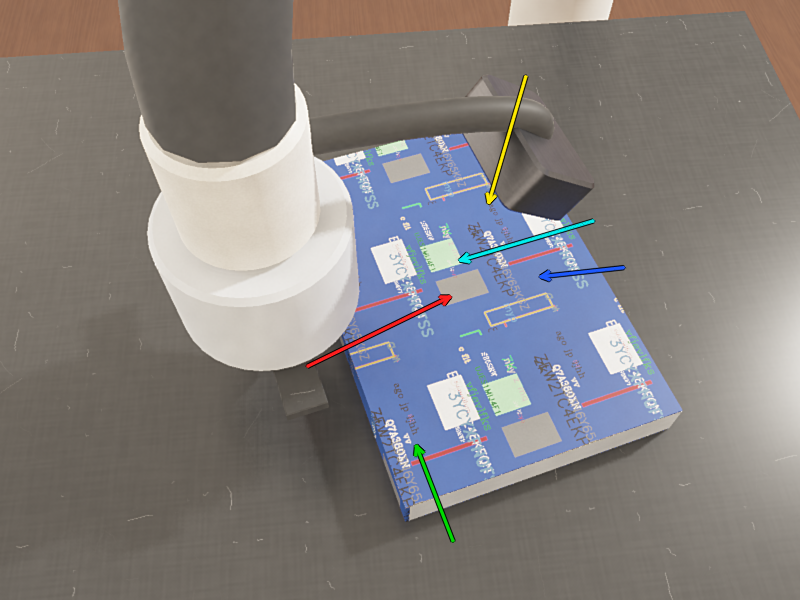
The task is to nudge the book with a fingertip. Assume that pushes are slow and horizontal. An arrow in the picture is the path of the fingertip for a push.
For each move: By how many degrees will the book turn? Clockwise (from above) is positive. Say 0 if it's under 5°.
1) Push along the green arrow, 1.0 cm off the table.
9
